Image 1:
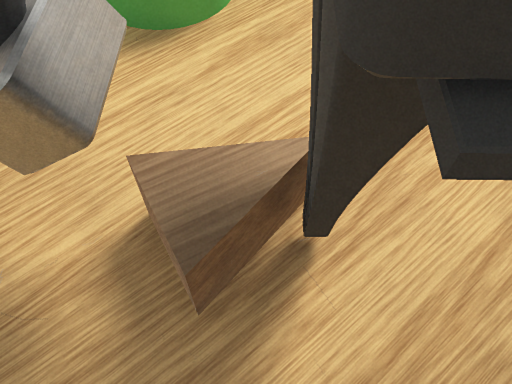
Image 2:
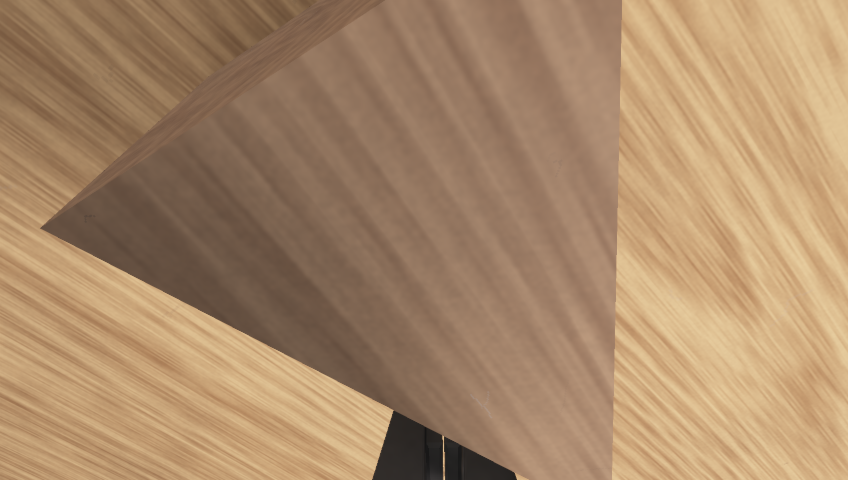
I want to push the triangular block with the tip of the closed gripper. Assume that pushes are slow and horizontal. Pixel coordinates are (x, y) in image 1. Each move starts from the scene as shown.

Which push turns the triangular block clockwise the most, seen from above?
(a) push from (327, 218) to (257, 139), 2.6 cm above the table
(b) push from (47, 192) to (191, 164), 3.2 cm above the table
(b)
